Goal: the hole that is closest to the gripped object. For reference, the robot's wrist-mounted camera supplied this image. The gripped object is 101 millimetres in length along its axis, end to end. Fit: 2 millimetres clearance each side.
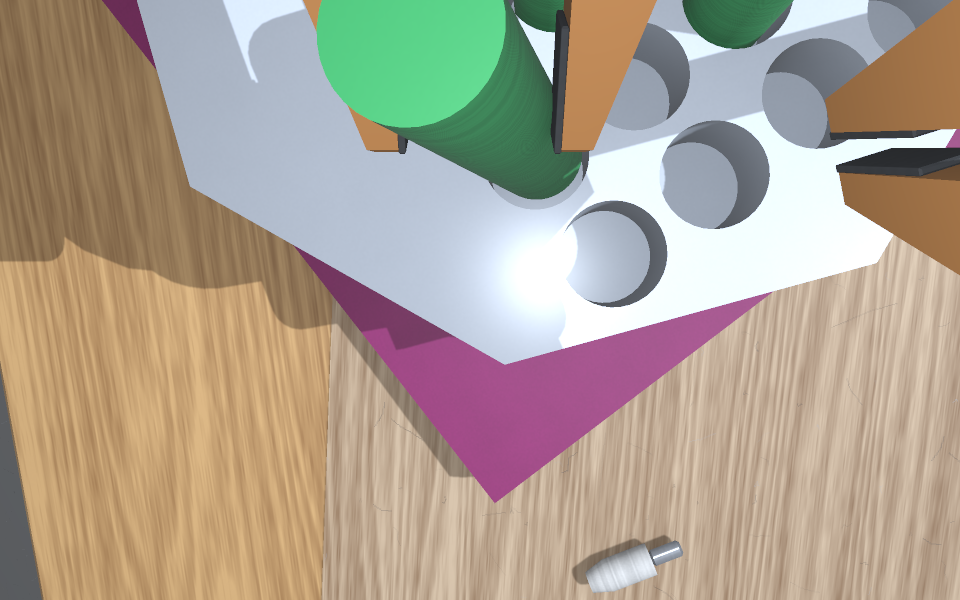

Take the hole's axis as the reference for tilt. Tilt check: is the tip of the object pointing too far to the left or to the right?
right
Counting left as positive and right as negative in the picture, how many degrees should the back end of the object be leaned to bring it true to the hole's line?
-7°
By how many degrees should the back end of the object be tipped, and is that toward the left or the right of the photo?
7°, toward the right.
